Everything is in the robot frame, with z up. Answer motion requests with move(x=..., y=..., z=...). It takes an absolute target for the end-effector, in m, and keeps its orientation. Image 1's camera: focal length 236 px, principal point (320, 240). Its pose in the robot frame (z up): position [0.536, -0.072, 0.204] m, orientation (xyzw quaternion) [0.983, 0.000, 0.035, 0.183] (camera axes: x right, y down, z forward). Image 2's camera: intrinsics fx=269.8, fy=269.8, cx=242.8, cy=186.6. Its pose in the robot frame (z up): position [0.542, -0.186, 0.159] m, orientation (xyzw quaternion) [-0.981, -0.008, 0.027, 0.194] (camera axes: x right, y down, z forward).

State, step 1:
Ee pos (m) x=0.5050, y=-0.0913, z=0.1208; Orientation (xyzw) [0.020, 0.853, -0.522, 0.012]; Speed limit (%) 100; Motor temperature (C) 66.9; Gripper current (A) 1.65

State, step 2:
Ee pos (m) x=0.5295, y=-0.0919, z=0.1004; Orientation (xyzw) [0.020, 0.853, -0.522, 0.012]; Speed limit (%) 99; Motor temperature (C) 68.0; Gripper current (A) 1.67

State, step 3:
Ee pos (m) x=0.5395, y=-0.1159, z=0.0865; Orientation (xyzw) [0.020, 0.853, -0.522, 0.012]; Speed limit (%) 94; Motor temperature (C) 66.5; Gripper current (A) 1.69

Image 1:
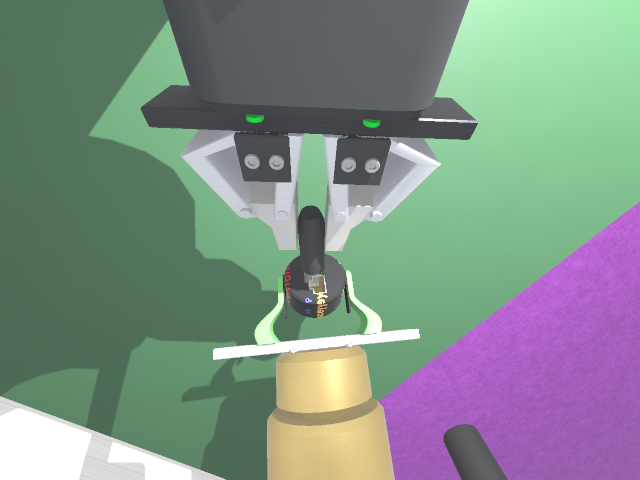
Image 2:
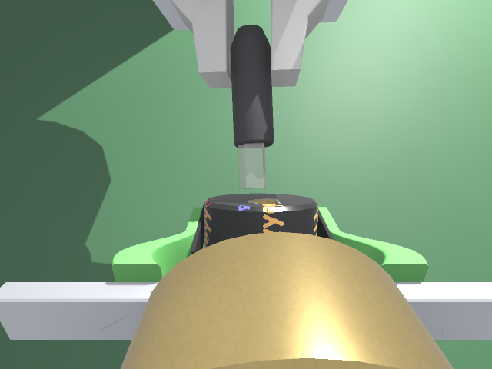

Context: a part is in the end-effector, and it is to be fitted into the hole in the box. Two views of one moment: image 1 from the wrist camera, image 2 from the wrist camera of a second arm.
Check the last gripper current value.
1.69 A
